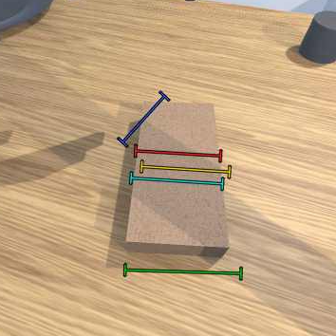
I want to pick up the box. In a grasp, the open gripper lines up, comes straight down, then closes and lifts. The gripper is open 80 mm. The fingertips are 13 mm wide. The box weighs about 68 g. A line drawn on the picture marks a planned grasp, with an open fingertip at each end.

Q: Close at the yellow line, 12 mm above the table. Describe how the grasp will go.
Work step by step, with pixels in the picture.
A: Open fingertips: [141, 166] and [229, 172]
Way in: a finger hits the box at [139, 165].
Answer: A finger hits the box on the way in.
